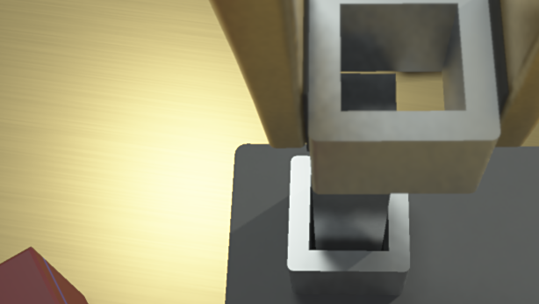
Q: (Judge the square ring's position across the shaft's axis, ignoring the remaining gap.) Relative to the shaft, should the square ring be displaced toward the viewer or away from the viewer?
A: Away from the viewer
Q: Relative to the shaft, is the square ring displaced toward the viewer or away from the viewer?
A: Toward the viewer
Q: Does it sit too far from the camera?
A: No.
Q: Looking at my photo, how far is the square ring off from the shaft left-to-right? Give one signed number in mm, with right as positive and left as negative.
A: +5.6 mm
